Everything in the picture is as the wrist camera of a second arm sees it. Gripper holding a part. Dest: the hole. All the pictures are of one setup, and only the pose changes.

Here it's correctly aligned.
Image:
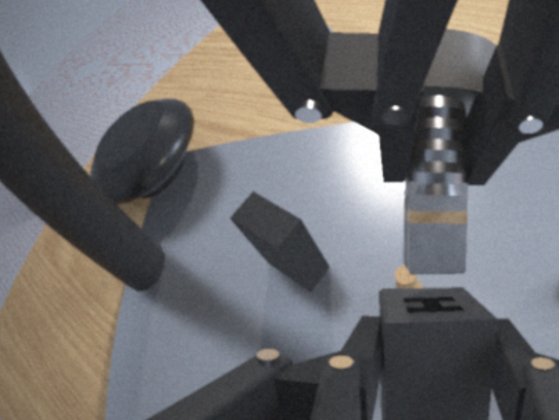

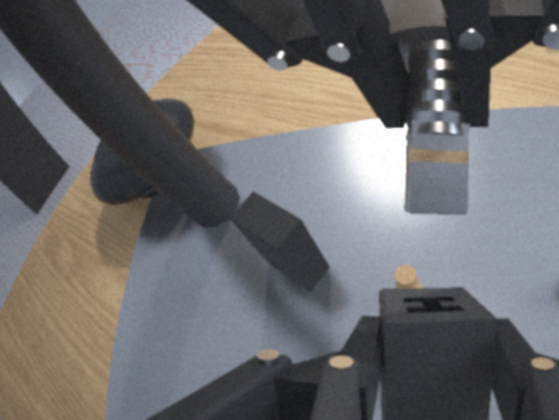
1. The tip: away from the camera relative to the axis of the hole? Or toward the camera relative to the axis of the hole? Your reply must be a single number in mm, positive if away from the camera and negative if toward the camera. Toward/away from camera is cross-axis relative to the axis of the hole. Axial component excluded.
-0.1
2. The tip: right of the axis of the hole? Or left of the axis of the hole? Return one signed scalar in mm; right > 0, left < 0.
0.0
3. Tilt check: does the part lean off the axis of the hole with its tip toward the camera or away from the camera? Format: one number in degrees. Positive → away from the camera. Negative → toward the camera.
0
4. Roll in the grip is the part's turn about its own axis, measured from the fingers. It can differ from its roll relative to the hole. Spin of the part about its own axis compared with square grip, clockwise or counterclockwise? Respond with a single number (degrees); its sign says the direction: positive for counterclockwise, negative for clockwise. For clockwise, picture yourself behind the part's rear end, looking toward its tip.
23
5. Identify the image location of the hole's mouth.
[431, 304]

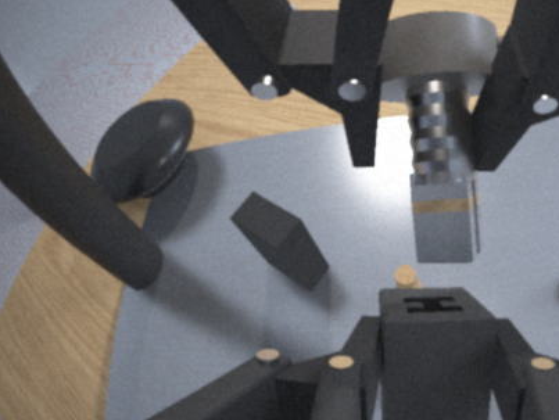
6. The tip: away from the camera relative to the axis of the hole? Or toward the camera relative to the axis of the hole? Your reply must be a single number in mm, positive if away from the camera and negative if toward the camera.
-0.8
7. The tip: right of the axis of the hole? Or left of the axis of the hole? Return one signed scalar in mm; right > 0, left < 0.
4.9
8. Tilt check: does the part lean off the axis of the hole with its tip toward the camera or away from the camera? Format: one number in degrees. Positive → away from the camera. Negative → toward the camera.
4
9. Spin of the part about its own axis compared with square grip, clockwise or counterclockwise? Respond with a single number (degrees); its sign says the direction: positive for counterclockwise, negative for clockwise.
-27
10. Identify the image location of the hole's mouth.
[431, 304]

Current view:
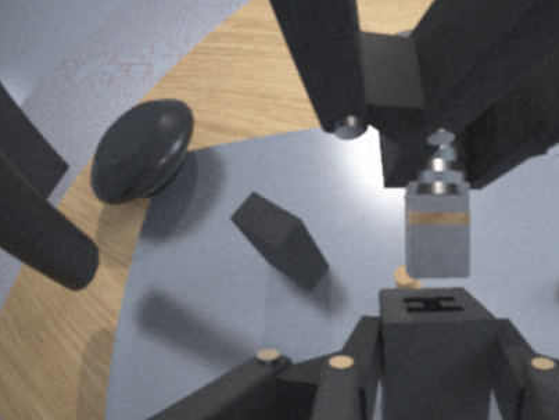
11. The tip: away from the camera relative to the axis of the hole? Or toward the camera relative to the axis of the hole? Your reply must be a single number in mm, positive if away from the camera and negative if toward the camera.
-4.9
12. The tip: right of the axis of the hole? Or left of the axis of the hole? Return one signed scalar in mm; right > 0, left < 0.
0.8
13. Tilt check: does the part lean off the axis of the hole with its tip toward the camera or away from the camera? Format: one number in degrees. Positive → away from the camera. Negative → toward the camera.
-6
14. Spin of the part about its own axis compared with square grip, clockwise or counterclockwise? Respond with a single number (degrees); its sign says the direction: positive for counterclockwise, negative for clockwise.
-15
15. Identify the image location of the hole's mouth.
[431, 304]

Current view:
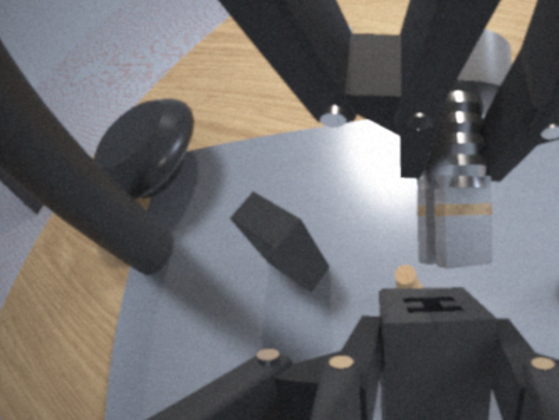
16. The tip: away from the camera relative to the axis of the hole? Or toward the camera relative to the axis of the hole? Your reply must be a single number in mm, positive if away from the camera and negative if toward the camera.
0.5
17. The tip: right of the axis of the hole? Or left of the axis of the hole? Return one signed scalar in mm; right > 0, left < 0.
5.7
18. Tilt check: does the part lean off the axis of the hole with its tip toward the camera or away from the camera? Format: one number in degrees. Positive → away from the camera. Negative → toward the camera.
-2
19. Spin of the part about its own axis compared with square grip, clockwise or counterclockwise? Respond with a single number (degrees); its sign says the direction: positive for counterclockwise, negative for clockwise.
20
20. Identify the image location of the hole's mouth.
[431, 304]

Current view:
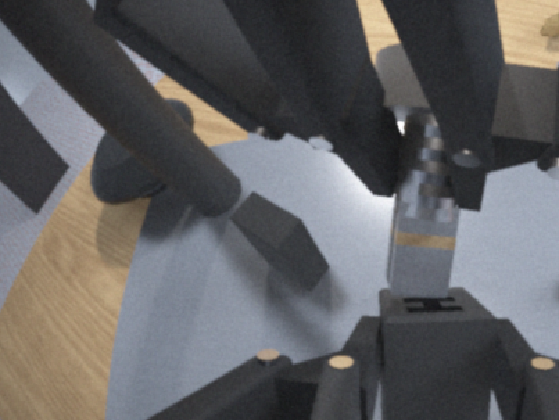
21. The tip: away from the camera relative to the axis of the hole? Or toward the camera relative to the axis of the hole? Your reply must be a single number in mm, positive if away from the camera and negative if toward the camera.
-2.0
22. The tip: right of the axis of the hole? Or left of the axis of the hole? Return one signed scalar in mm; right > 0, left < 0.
-4.6
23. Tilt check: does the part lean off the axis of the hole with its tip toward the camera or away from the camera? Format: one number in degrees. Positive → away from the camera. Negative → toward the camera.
4
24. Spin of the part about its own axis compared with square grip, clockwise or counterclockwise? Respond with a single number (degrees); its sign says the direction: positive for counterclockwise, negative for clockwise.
25
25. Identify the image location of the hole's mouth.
[431, 304]

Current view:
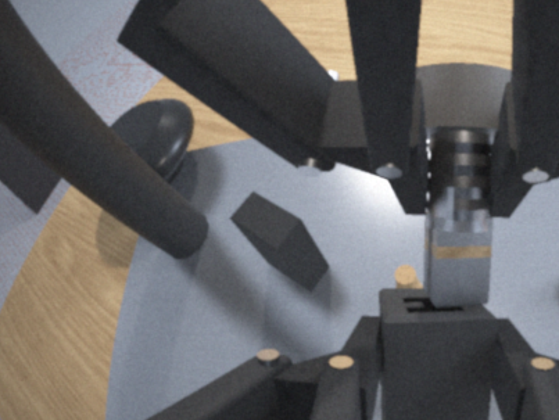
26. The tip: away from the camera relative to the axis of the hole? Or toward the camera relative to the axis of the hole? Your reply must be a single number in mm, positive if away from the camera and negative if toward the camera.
1.5
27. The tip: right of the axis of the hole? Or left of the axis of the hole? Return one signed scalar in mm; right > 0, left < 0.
5.9
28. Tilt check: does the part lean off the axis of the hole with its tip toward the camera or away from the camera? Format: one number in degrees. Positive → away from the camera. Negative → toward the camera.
3
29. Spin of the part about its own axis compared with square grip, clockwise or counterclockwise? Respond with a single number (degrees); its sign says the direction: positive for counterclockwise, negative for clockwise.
16
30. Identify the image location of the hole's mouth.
[431, 304]

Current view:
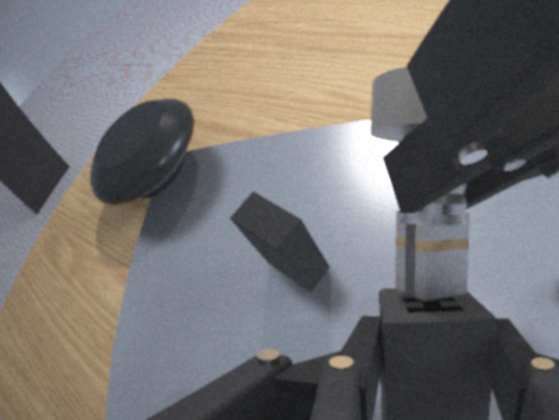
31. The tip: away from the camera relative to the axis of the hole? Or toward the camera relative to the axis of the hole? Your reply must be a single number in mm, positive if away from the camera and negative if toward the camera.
4.2
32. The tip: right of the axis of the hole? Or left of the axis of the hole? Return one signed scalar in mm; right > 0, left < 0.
-0.4
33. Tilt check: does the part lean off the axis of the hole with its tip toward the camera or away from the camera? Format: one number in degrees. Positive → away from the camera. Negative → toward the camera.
0
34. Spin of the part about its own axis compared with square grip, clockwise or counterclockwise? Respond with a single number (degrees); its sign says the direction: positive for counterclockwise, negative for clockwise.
-14
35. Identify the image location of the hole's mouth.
[431, 304]
